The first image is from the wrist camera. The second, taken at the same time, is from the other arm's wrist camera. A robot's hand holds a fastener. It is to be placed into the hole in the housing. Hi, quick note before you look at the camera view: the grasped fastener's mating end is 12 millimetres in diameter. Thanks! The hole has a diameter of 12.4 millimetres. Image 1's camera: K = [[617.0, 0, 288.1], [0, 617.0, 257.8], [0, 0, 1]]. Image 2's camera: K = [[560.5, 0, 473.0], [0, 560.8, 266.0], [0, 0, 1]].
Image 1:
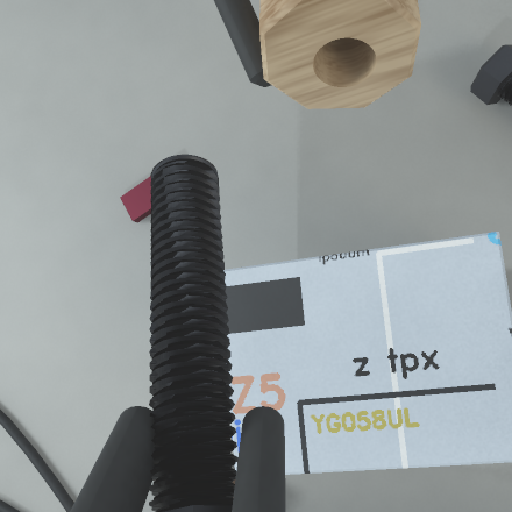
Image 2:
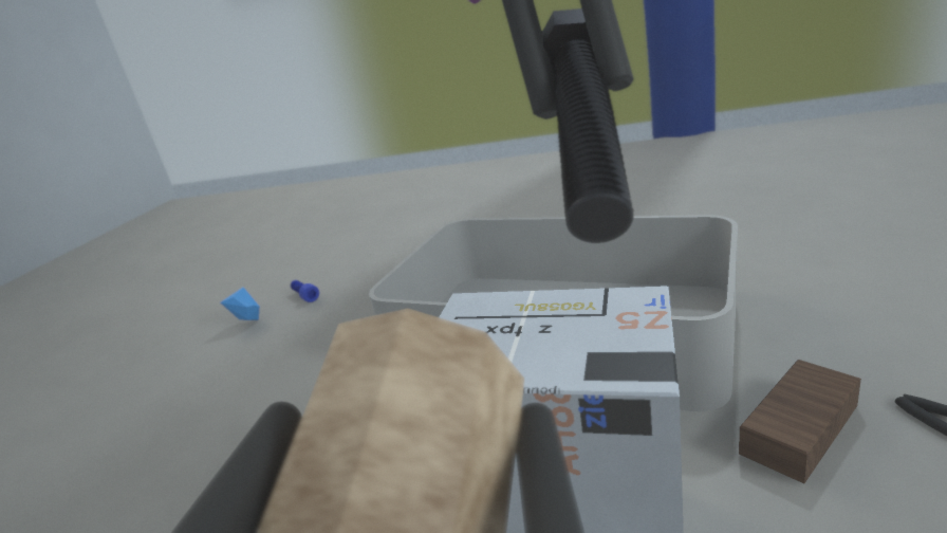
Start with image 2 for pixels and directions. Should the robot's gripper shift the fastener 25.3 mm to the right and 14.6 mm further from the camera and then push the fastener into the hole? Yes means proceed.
No. That move goes the wrong way. Swing the fastener's tail end 6° to the right and 2° nearer to the camera, pivoting on its leading end. Move the fastener 25.3 mm to the left and 14.6 mm further from the camera. Then slide it straight in.
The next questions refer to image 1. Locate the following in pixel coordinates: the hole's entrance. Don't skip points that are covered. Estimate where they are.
[344, 63]
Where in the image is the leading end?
[184, 175]
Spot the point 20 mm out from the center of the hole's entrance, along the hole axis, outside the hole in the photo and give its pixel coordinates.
[350, 142]
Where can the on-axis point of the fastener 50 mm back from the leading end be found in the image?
[194, 465]
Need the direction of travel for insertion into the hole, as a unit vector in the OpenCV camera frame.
[0.00, -0.86, 0.50]
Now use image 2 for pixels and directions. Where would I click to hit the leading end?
[599, 220]
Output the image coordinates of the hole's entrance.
[426, 371]
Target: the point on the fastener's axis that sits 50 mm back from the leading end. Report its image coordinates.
[579, 75]
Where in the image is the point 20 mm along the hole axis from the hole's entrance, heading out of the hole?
[449, 279]
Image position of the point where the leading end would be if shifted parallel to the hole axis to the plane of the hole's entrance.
[596, 347]
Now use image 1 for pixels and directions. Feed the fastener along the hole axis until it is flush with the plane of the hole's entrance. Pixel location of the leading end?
[195, 69]
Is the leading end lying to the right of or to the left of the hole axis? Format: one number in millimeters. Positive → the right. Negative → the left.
-29.1
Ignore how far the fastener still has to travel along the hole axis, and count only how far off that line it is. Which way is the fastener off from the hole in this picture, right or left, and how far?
Left, 29.1 mm
